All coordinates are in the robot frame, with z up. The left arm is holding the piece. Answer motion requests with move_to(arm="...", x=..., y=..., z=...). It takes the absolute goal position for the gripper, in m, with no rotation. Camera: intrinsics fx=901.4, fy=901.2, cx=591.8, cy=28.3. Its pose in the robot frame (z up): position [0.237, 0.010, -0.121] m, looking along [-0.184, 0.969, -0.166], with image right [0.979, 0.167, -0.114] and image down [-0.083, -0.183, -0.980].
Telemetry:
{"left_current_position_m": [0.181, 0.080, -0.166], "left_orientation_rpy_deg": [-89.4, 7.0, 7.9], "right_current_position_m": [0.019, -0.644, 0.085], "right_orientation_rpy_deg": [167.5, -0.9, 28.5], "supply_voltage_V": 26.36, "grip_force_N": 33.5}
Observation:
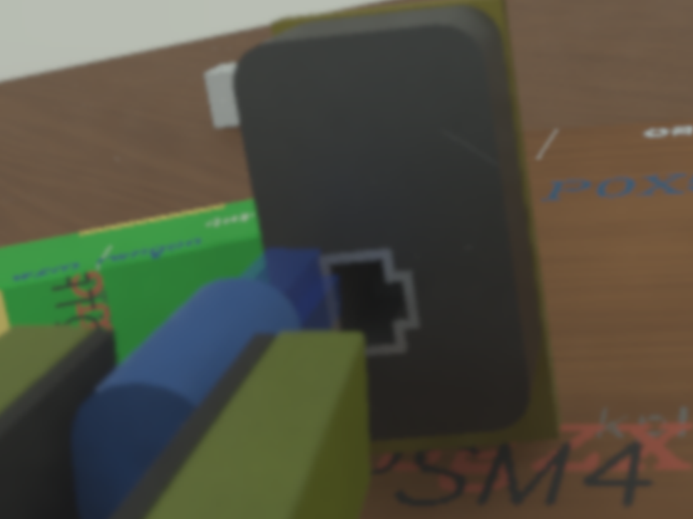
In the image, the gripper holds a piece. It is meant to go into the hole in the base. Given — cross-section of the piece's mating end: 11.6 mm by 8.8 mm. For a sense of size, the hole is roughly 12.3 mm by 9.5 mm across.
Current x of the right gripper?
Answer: 0.019 m
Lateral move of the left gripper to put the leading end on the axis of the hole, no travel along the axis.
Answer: move_to(arm="left", x=0.187, y=0.081, z=-0.171)
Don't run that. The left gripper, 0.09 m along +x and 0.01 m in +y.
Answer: move_to(arm="left", x=0.271, y=0.090, z=-0.166)
